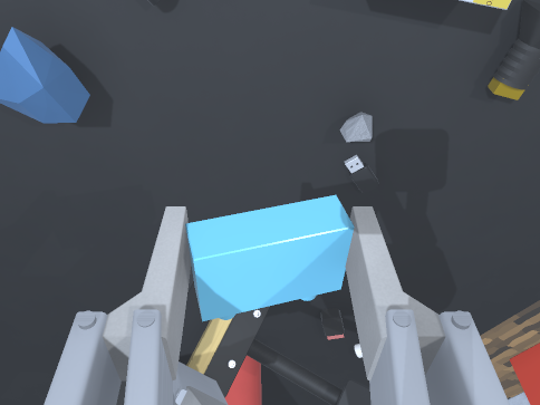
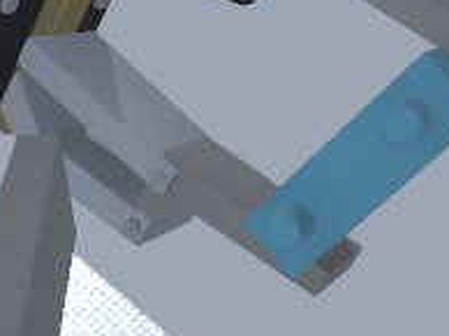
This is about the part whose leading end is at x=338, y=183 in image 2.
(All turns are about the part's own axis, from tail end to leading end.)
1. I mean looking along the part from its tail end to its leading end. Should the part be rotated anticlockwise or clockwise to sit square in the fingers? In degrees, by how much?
15.2° clockwise
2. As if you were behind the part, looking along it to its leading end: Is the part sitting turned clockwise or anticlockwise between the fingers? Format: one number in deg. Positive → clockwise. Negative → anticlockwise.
-15.2
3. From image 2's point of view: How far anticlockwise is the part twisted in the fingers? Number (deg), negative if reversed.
-15.2
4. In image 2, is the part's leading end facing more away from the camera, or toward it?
Toward
